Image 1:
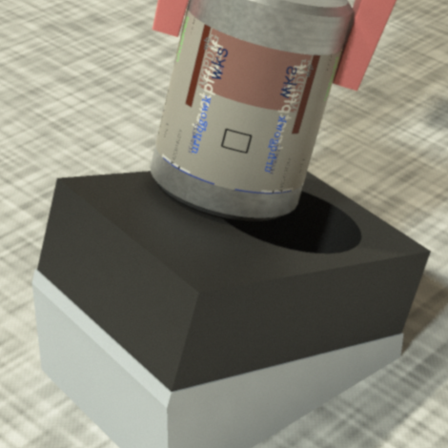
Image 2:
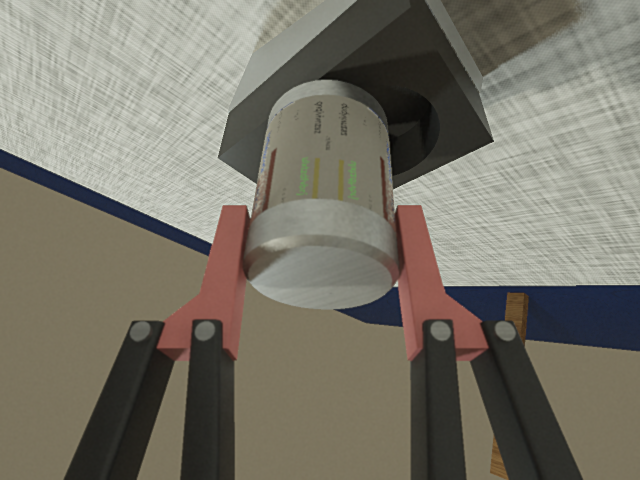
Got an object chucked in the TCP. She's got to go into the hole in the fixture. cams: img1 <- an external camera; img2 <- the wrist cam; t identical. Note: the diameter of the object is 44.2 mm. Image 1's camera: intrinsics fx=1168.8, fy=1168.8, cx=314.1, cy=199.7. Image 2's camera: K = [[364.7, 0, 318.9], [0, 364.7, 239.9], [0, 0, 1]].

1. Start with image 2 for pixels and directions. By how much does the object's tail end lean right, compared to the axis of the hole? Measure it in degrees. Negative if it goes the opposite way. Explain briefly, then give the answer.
Leading end at x=327, y=129
50 mm back along its center line: x=321, y=243
If it were straight, that would be at x=324, y=243
The difference has a component of 2.2 px left
At about 3.3 px/mm, that's 2.2 / 3.3 = 0.7 mm
Its tail end leans asin(0.7 / 50) = 1° that way, so its leading end points right
Answer: -1
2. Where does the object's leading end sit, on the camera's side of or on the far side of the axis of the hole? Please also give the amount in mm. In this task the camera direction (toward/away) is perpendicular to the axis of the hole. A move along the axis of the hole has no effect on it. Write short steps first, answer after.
Image 2: leading end at x=327, y=129, hole at x=377, y=138
Image 1: leading end at x=223, y=189, hole at x=285, y=215
Let g be the gap along the axis, d the offset away from image 2's camera, and s the offset to the right in image 2
s ≈ -18.8 mm
In image 2 it looks -5.2 mm out along the axis: 0.68 g + 0.73 d + 0.07 s = -5.2
In image 1 it looks 2.0 mm out along the axis: 0.93 g - 0.37 d + 0.09 s = 2.0
Solving: g = 1.4 mm, d = -6.6 mm
Answer: Camera's side, 6.6 mm
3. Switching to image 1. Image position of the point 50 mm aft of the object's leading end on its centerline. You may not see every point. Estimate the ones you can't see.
x=265, y=27
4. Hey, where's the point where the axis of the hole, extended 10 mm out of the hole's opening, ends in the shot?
x=295, y=184
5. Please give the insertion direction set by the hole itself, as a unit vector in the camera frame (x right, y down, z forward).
[-0.28, 0.89, 0.36]
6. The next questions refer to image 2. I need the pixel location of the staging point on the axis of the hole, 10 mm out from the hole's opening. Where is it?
x=378, y=157
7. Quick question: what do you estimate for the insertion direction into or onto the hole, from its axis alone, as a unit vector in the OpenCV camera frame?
[0.03, -0.85, 0.53]
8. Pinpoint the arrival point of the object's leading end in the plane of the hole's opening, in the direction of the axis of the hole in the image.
x=327, y=127
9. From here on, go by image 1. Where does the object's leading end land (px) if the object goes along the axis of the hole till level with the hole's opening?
x=222, y=193
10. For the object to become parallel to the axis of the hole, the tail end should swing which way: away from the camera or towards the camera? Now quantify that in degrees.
0°
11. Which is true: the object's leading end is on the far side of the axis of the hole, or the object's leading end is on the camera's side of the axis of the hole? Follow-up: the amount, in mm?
Far side, 2.6 mm
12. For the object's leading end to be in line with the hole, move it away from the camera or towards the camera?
Towards
